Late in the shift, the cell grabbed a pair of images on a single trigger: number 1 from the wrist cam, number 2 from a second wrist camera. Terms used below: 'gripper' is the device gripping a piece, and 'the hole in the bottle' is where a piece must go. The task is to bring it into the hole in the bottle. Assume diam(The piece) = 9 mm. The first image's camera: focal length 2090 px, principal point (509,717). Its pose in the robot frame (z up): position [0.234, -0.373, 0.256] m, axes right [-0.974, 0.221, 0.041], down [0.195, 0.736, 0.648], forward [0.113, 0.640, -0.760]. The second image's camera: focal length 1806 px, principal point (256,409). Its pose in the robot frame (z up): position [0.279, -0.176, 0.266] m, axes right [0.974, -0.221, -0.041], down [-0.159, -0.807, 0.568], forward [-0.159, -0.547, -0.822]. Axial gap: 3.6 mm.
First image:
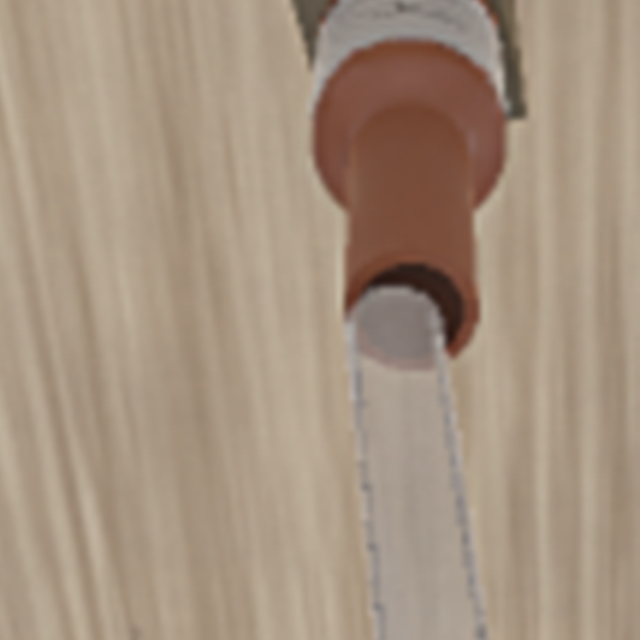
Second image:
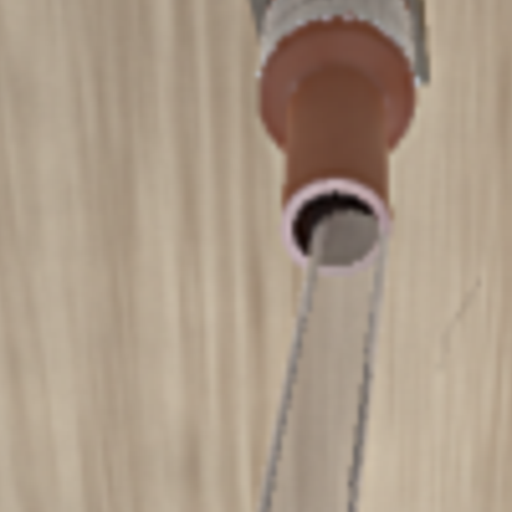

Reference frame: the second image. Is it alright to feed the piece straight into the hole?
Not yet. Tilt the piece's rear end 4° to the right and 5° further from the camera, pivoting on its tip. Shift the piece 2 mm to the left. Then push it straight in.
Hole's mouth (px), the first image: (411,311)
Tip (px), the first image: (392,328)
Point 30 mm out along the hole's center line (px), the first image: (413,493)
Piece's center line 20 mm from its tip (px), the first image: (409,463)
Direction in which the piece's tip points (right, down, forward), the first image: [-0.11, -0.71, 0.70]
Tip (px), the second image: (350,247)
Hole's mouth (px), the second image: (335,229)
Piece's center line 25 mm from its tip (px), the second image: (334,347)
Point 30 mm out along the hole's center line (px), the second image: (334,371)
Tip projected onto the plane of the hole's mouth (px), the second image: (350,232)
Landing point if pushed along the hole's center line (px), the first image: (392,308)
